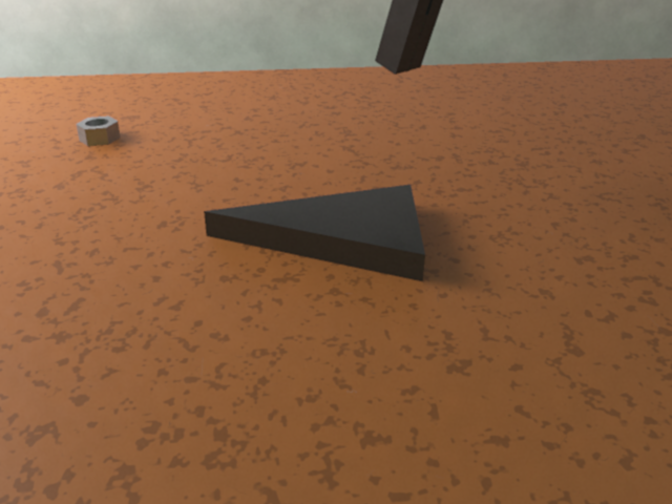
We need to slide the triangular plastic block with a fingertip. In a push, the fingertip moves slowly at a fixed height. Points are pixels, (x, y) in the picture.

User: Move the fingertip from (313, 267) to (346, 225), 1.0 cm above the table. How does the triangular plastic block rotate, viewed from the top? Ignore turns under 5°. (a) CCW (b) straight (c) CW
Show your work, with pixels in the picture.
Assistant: In the picture, it goes mostly up.
The center of mass is at (345, 226).
The push's line passes through the center of mass.
Pushing up, through the center of mass, slides it with almost no turn.
Answer: b
